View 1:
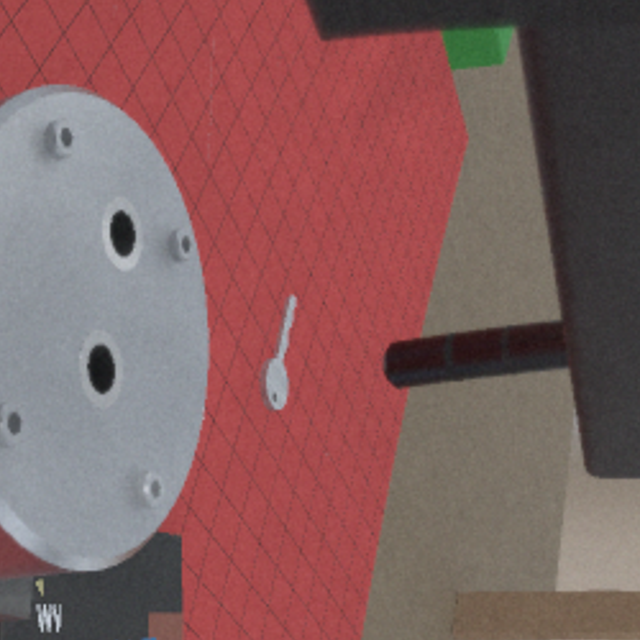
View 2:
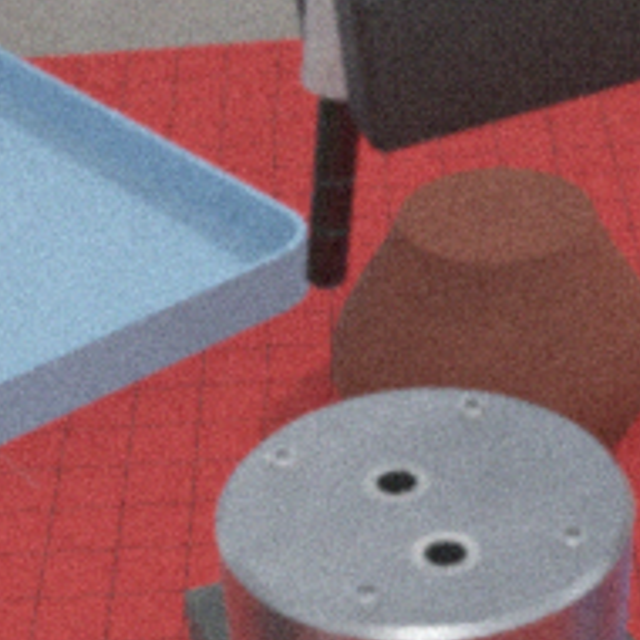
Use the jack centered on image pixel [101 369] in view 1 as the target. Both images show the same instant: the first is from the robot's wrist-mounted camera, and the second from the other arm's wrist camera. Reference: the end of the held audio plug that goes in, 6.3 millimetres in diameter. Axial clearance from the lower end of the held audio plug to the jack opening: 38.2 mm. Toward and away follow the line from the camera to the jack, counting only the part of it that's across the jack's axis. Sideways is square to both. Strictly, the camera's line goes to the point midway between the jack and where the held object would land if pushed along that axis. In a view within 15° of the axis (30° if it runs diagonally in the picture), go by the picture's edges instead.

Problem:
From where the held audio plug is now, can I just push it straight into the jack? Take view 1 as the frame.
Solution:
Not yet. Tilt the held audio plug's back end 4° down in the image and 7° away from the camera, pivoting on its tip. Move the held audio plug 4.5 mm up in the image and 8.6 mm towards the camera. Then guide it straight in.
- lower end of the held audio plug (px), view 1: [390, 366]
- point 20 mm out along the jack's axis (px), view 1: [232, 348]
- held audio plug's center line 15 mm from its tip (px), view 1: [498, 351]
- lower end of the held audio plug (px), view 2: [325, 283]
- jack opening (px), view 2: [396, 482]
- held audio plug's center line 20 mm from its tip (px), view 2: [336, 153]
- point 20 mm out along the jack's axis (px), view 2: [392, 376]
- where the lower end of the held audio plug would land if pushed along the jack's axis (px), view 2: [339, 494]
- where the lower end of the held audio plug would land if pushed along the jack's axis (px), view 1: [136, 395]
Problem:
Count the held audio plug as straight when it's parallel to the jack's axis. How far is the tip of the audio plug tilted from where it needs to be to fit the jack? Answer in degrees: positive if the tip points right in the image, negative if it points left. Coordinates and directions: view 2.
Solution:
-8°
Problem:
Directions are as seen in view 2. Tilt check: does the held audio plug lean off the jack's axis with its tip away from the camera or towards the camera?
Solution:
towards
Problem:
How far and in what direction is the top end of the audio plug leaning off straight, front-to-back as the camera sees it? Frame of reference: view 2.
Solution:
2° away from the camera
